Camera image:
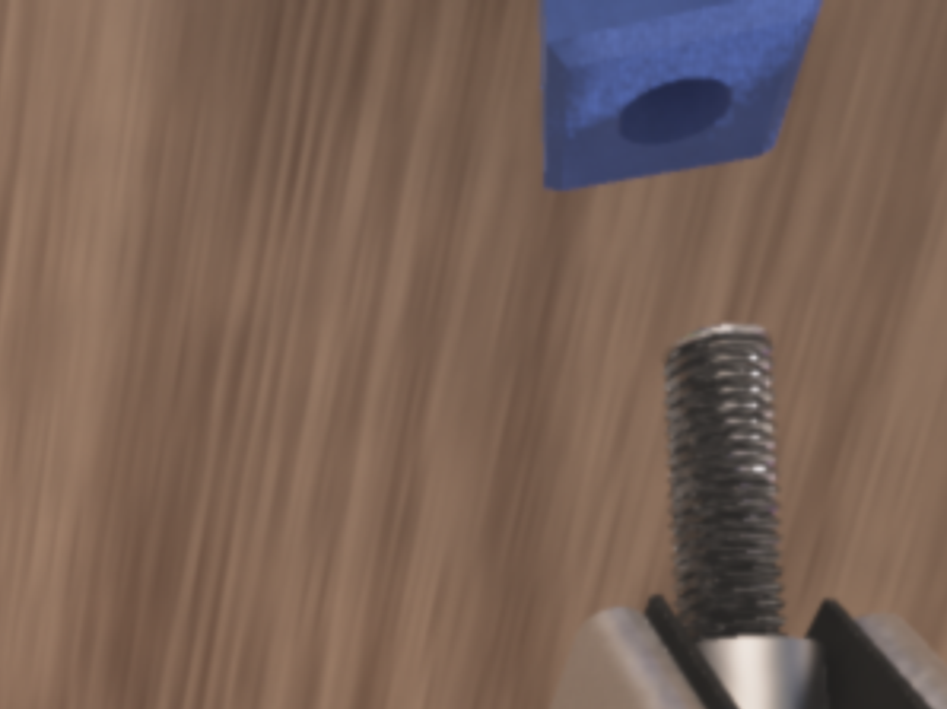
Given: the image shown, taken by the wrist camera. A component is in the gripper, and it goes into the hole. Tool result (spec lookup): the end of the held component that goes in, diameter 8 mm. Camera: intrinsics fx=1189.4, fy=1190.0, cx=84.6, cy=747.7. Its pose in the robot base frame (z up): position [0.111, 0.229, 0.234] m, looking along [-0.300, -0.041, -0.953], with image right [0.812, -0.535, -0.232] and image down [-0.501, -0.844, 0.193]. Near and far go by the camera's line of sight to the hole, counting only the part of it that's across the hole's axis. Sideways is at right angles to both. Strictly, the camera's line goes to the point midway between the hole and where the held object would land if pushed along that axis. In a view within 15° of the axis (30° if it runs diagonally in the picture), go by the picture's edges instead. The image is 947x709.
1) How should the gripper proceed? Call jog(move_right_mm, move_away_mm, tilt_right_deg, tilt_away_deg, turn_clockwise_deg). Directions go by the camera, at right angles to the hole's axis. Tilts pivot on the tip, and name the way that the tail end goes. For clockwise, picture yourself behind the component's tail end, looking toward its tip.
jog(-2.3, 2.0, 0, 0, 0)
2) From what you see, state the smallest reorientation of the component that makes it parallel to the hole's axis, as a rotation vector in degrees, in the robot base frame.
[0, 0, 0]
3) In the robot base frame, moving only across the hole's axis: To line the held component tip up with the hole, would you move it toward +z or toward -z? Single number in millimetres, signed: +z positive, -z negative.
-2.4
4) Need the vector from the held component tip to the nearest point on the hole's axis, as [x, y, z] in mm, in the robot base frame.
[-1.9, 0.2, -2.4]
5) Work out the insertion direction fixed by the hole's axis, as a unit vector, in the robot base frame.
[0.48, 0.82, -0.30]
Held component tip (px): x=716, y=344
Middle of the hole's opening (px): x=673, y=112
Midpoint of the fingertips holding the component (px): x=712, y=662
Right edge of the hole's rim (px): x=733, y=96
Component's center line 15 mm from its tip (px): x=724, y=527
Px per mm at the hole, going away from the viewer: 6.8
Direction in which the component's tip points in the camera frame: [0.02, -0.99, 0.11]
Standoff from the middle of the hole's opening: 21.8 mm
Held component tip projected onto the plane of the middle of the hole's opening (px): x=704, y=89
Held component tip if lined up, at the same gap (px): x=684, y=360
